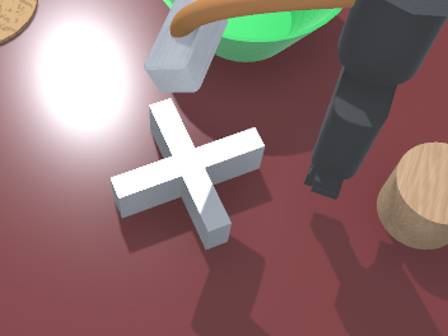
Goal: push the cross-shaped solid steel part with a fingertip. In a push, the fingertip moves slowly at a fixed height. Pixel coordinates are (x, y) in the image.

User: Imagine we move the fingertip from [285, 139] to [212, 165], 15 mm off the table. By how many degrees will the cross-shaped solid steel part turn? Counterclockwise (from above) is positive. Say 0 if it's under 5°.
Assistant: 0
